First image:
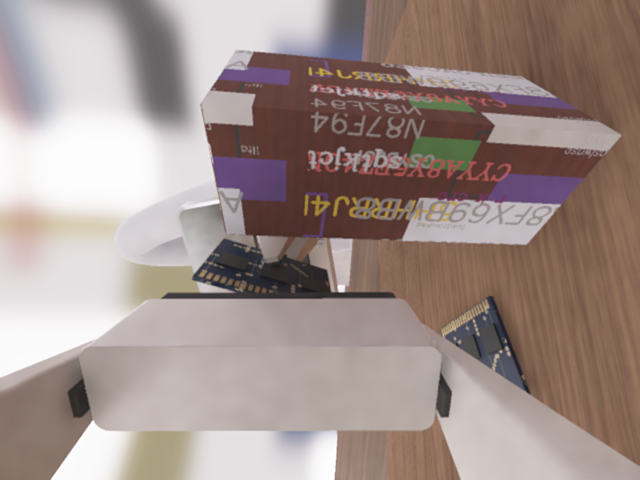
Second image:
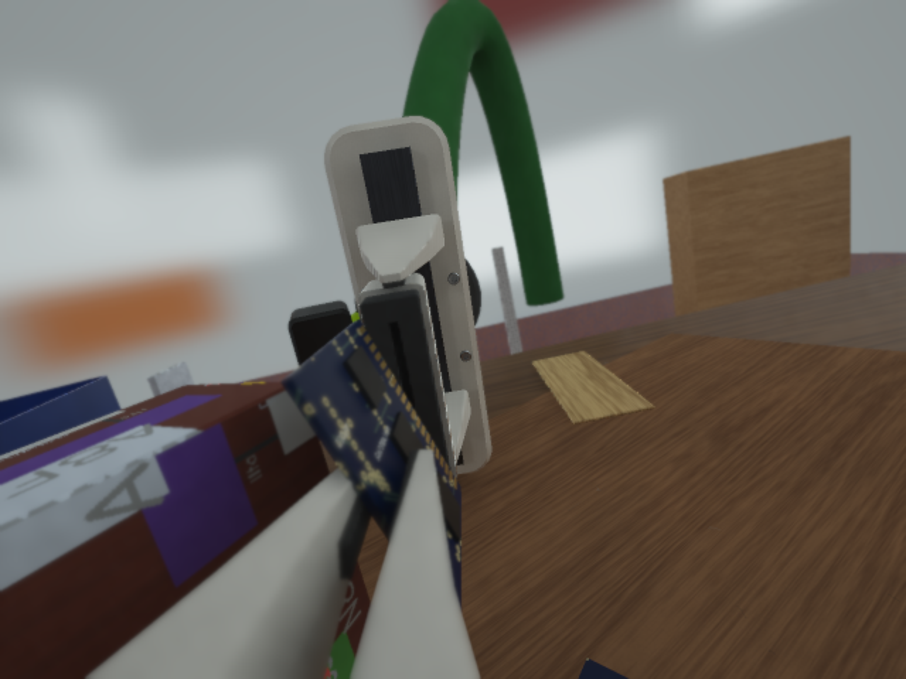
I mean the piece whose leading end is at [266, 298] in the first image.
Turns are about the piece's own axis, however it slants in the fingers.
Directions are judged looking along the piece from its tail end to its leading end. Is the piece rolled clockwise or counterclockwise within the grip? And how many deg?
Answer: Counterclockwise, 29 deg
